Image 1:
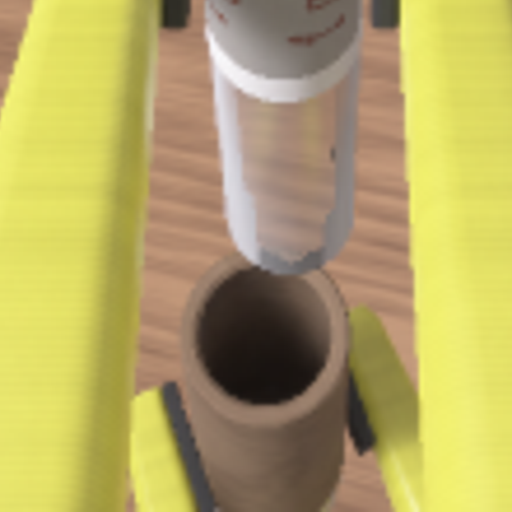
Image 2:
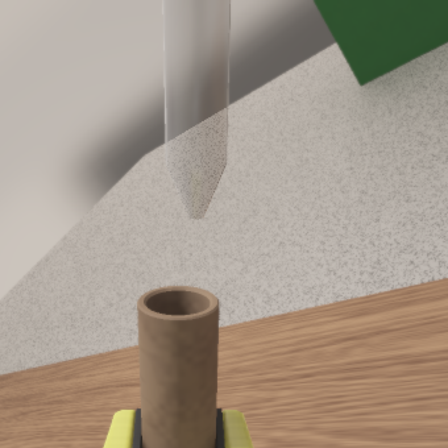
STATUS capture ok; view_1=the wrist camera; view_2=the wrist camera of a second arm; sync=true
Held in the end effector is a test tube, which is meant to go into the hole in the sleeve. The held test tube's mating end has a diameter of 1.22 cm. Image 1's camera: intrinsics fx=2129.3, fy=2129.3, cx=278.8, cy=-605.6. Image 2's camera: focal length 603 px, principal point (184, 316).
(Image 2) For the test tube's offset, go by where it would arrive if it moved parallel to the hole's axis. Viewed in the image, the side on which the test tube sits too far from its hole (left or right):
Right

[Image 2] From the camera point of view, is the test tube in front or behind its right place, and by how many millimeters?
Behind, 2 mm

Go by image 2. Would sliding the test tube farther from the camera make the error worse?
Yes
